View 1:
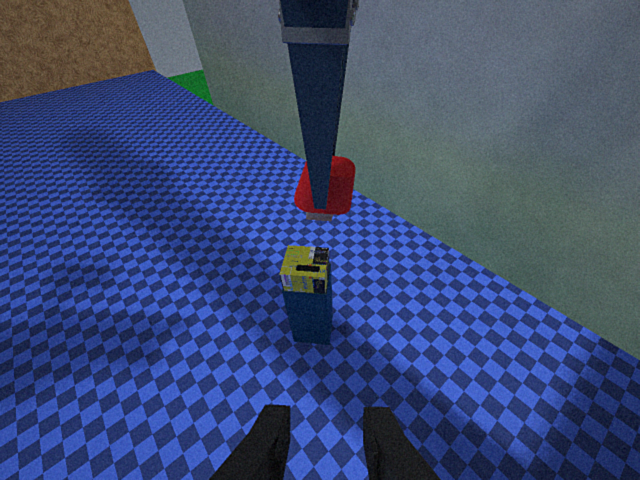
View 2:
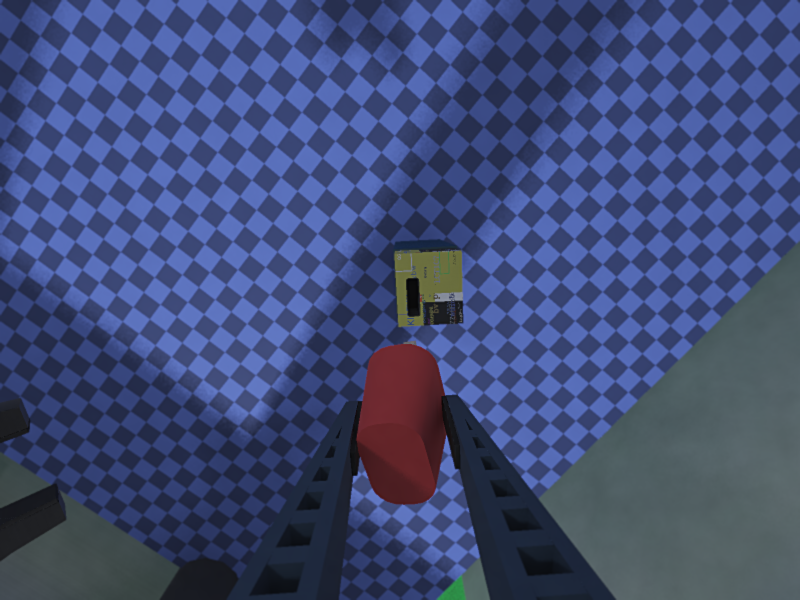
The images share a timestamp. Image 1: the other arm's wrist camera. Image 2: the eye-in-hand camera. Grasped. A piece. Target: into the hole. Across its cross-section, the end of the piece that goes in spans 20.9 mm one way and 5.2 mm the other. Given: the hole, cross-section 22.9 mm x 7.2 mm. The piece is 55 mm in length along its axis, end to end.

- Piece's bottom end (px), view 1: [318, 218]
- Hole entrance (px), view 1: [307, 268]
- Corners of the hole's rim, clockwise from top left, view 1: [297, 264], [319, 266], [319, 272], [295, 270]
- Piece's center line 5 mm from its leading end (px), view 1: [319, 214]
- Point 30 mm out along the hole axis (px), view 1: [305, 247]
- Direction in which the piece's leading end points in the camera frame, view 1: [-0.16, 0.57, 0.80]
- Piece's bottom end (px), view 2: [415, 361]
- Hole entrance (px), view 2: [413, 297]
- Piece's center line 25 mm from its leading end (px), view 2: [408, 399]
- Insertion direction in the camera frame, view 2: [-0.01, -0.18, 0.98]
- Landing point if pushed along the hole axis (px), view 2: [410, 321]
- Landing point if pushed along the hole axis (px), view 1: [322, 271]

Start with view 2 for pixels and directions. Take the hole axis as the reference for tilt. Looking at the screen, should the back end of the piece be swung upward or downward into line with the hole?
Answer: upward

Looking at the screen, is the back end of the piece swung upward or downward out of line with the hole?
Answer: downward

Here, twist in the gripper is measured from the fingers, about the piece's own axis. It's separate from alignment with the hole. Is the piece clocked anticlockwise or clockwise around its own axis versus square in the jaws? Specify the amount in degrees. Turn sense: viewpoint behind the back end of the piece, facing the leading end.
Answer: 11 degrees anticlockwise

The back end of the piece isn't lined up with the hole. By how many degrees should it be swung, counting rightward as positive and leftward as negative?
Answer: +8°

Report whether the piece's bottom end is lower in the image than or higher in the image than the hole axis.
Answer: Lower

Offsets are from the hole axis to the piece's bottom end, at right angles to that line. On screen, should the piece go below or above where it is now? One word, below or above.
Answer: above

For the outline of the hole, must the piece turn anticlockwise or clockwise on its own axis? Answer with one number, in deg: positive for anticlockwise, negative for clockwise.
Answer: -10

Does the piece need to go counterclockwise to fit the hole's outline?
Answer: No
